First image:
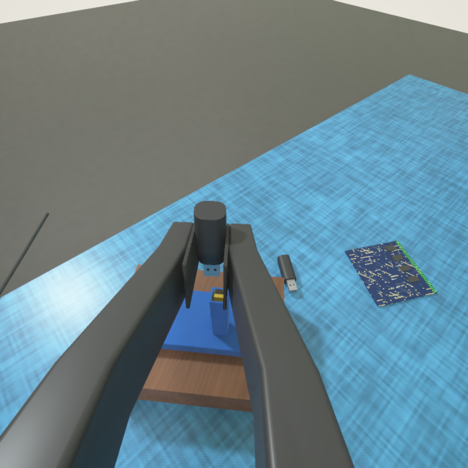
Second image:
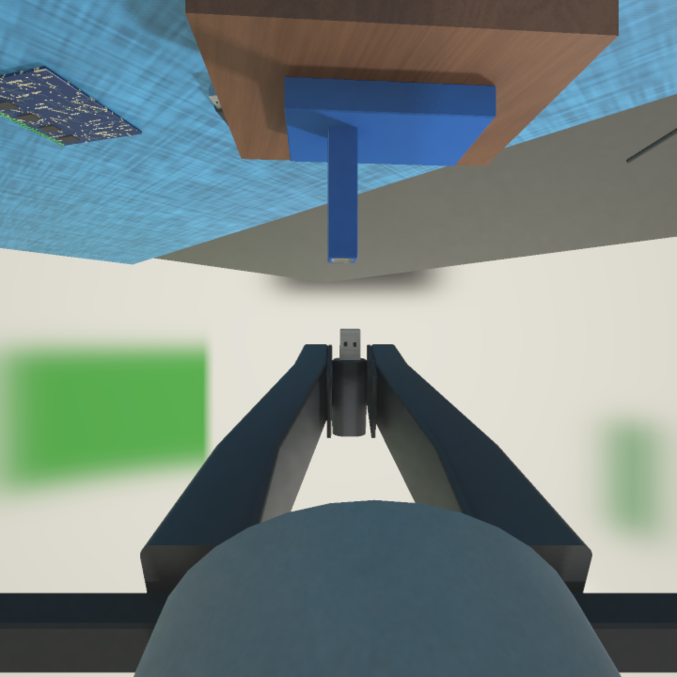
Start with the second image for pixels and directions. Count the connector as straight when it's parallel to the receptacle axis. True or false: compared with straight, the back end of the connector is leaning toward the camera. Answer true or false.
false
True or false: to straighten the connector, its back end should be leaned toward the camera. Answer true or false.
true
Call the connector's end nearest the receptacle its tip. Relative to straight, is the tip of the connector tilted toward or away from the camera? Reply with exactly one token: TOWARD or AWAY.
TOWARD
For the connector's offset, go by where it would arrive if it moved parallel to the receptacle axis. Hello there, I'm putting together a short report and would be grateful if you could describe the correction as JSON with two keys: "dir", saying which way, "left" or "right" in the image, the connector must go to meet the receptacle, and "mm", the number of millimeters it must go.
{"dir": "left", "mm": 3.0}
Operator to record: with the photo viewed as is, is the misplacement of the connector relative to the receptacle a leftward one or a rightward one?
Rightward
